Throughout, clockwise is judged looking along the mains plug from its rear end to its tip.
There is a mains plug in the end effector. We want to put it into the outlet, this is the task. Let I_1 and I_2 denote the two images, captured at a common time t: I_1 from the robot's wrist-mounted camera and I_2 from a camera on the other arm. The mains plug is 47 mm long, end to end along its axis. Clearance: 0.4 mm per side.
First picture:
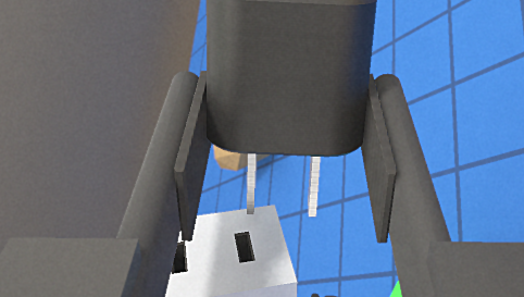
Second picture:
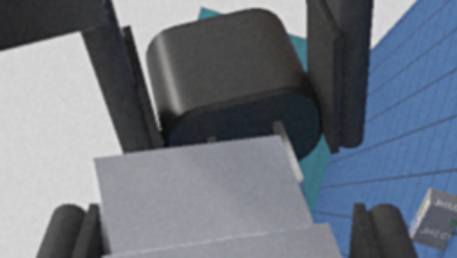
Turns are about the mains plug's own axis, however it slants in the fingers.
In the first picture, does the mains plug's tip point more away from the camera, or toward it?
away
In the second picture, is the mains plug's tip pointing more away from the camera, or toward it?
toward
